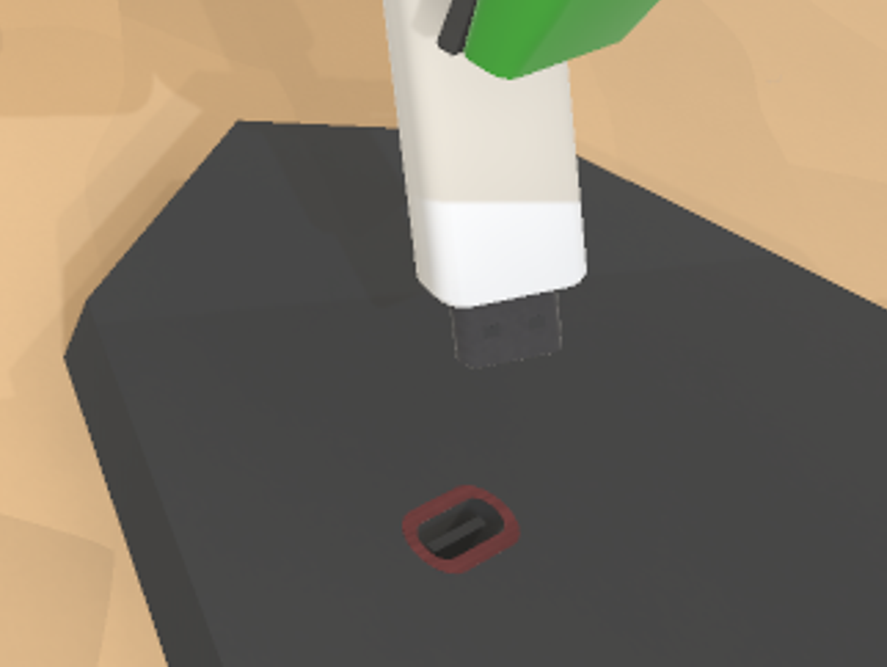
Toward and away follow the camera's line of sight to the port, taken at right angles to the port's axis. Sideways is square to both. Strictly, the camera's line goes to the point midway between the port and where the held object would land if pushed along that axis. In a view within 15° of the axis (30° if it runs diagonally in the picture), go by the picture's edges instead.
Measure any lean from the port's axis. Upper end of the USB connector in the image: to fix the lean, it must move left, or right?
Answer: right
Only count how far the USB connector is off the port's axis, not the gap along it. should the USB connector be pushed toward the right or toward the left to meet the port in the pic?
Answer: toward the right
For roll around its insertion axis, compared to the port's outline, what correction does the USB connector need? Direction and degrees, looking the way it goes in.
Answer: Counterclockwise 24°
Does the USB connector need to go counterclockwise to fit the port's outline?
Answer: Yes
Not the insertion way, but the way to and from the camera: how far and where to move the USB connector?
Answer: 7 mm closer to the camera
